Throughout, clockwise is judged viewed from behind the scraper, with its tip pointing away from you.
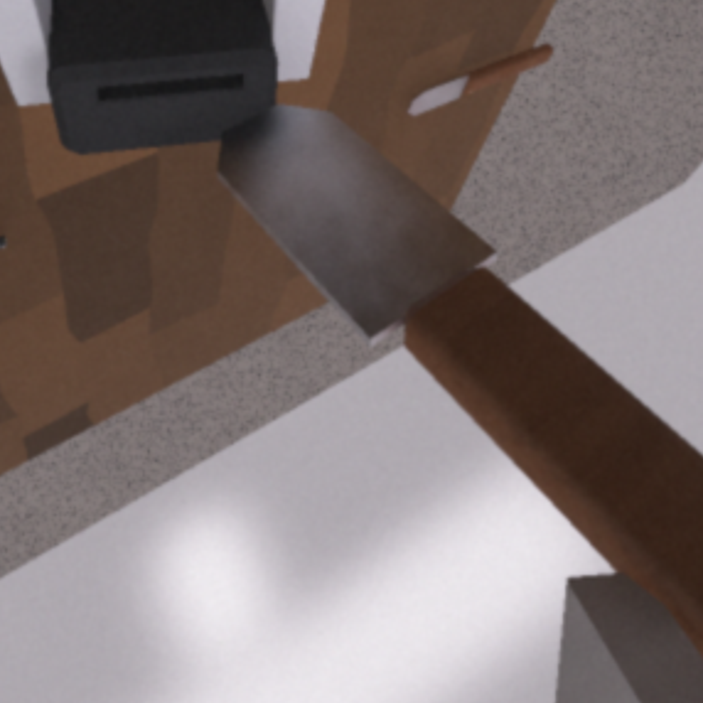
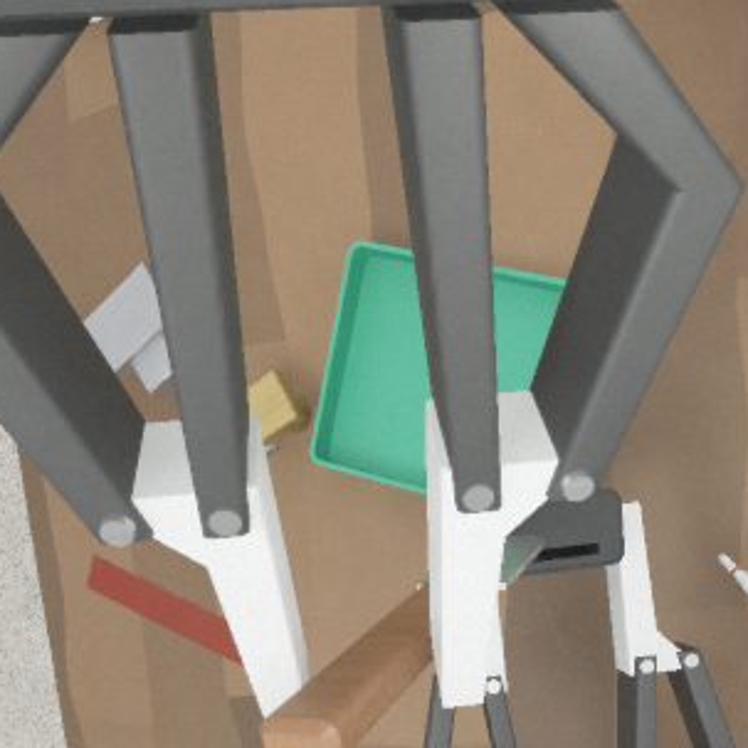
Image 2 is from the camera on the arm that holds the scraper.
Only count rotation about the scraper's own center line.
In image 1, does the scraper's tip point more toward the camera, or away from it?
away
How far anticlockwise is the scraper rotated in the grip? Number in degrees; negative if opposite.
6
